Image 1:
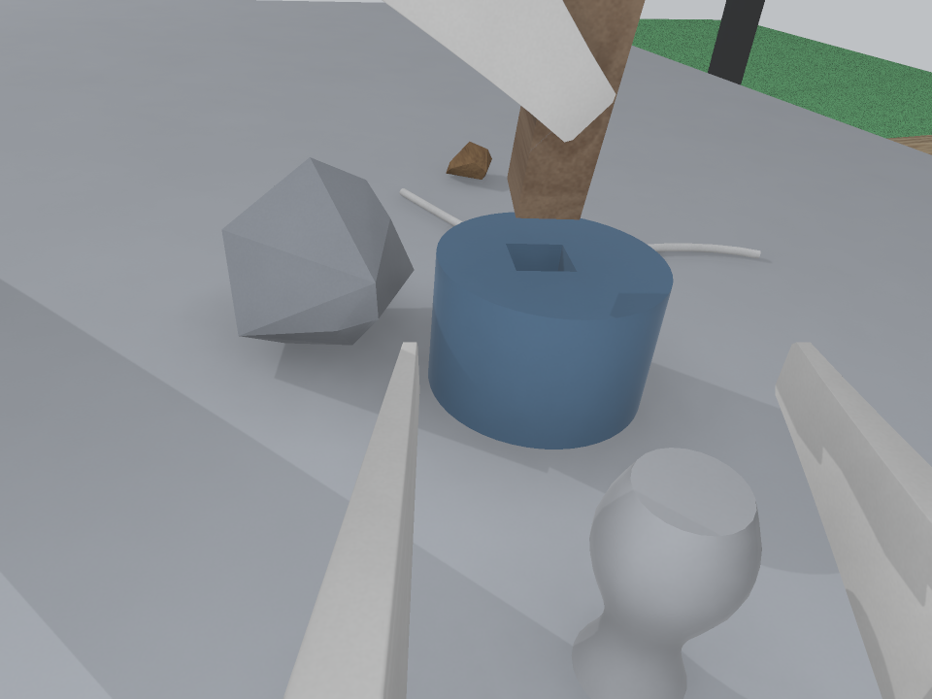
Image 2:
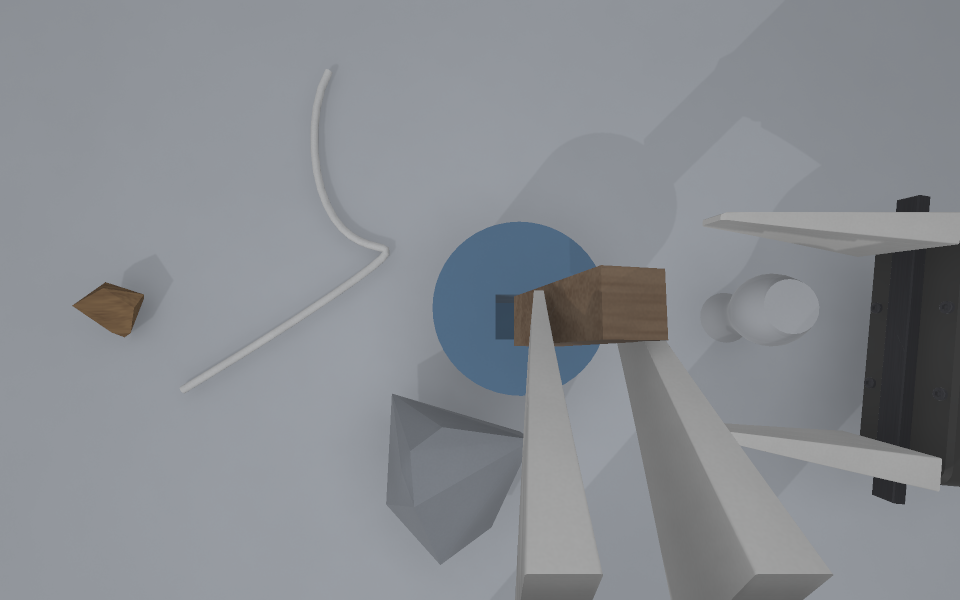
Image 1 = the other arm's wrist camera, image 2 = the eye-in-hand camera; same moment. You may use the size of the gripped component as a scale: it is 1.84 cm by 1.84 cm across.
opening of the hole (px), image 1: [540, 257]
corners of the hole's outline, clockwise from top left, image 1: [505, 243], [562, 244], [577, 271], [516, 270]
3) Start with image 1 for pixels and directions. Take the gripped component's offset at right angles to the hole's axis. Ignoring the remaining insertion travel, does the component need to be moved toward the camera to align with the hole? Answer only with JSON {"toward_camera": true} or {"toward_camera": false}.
{"toward_camera": false}
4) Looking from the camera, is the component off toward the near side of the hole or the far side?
Near side
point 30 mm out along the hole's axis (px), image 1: [555, 163]
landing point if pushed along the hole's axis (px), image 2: [531, 325]
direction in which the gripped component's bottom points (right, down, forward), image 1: [-0.11, 0.65, 0.76]
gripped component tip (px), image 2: [537, 321]
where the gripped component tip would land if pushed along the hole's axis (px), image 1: [532, 265]
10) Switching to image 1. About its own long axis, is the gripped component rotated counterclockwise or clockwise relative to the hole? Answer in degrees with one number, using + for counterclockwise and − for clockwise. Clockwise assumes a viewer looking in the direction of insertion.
0
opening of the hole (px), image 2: [517, 316]
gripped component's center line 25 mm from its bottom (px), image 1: [561, 121]
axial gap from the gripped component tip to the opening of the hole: 21.5 mm
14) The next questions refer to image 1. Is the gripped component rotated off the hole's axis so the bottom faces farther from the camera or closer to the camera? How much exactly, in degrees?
15 degrees farther
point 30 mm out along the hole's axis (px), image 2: [524, 309]
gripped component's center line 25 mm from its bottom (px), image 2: [566, 316]
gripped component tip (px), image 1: [542, 198]
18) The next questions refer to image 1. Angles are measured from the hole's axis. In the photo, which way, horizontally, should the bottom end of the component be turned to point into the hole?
Right
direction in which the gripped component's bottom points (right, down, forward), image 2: [-0.27, 0.11, 0.96]
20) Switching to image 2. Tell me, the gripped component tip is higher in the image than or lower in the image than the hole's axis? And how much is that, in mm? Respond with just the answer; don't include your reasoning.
3.7 mm lower
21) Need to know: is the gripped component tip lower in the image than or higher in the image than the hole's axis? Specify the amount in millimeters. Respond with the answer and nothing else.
3.7 mm lower
